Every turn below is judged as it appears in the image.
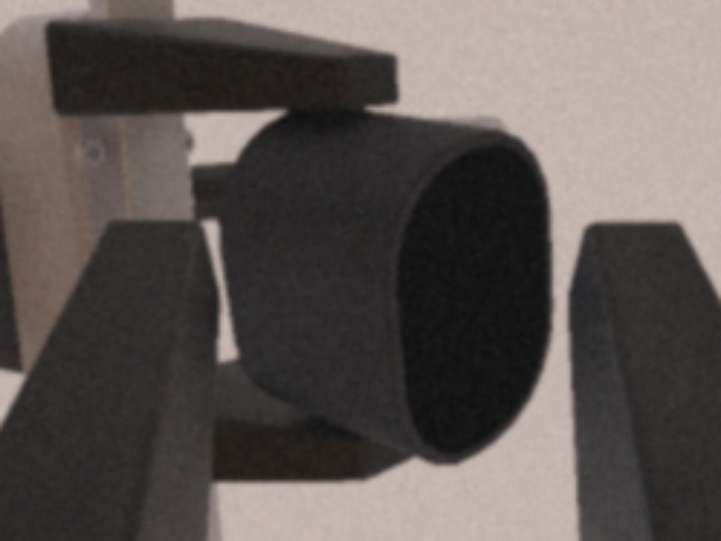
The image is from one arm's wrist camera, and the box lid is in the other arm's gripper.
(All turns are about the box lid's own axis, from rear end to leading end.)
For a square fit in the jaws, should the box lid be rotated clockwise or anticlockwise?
Clockwise
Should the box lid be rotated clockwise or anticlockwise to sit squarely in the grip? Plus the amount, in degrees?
10 degrees clockwise
